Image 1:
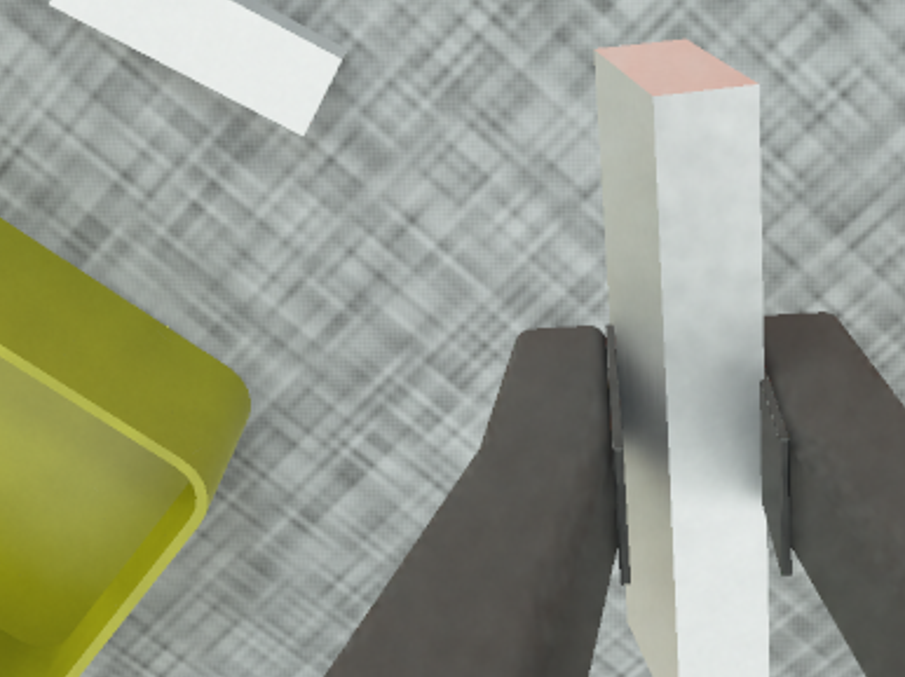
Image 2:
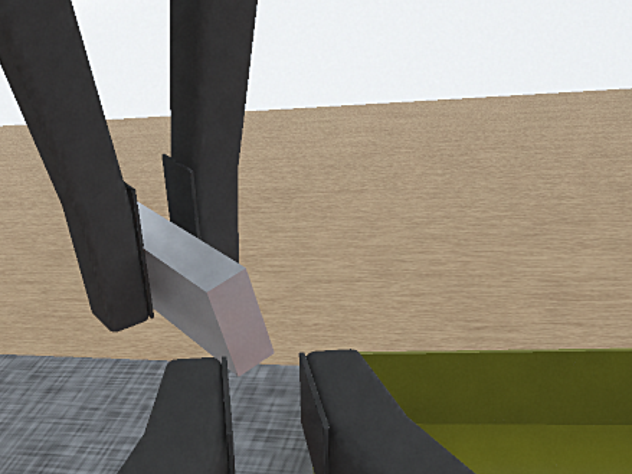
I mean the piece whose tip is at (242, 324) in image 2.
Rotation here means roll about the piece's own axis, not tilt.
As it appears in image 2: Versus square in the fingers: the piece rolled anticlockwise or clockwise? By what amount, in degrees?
12° anticlockwise
